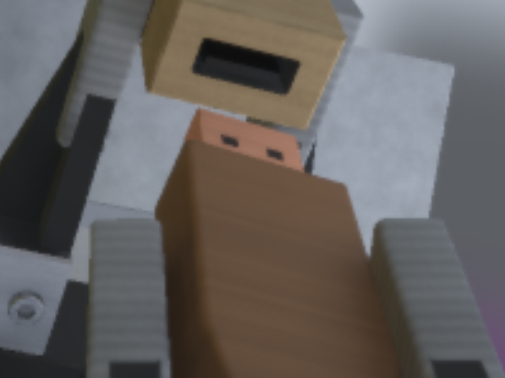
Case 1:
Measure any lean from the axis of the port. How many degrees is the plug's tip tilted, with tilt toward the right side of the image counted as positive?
2°
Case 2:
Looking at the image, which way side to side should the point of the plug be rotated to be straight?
Left
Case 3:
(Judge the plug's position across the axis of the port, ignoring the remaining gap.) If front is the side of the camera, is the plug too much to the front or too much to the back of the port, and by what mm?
Too much to the back, 2 mm.
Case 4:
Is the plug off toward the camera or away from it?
away
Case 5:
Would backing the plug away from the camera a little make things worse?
Yes
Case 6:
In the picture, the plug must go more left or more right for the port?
More right
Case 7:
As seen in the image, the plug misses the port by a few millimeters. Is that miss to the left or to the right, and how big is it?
To the left, 3 mm
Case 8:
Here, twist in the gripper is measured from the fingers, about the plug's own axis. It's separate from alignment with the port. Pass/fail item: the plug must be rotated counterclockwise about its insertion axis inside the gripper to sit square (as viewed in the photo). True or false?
True
